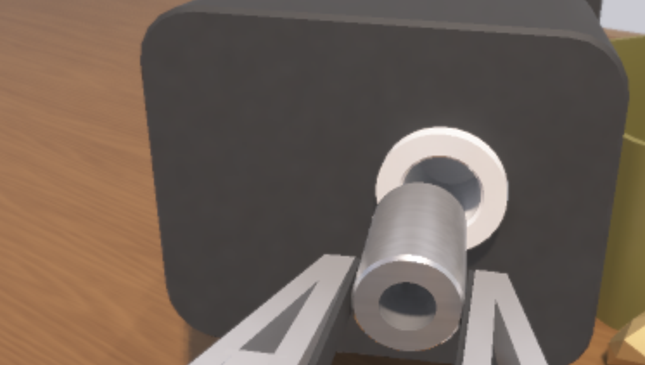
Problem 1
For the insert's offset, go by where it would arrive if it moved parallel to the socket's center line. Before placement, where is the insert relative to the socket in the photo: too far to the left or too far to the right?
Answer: It's too far to the left.
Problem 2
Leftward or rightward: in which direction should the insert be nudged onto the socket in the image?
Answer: Rightward
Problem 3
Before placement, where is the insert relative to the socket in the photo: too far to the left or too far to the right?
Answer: It's too far to the left.
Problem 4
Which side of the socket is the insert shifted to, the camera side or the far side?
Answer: The camera side, 5.5 mm.
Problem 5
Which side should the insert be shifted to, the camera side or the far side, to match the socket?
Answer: The far side, 5.5 mm.
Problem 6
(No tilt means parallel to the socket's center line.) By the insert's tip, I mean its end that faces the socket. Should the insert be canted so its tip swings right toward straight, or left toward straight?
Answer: Right
